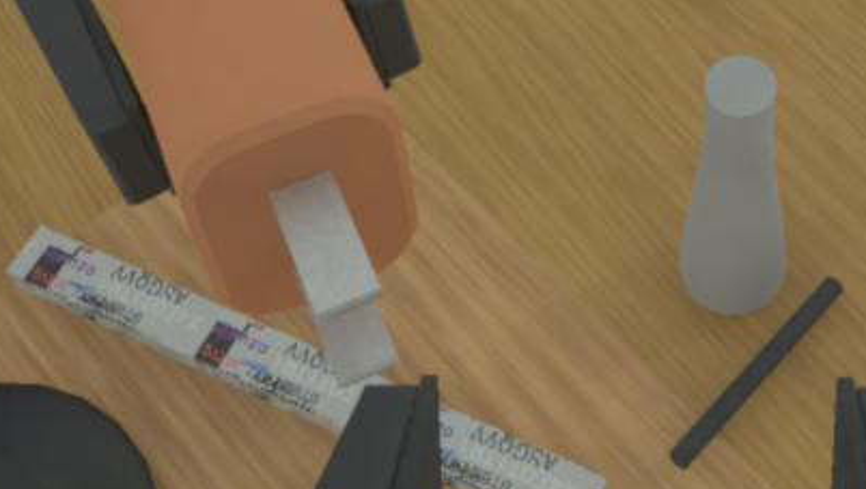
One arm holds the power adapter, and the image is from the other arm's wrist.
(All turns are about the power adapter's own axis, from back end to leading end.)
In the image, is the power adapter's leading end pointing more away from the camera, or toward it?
toward
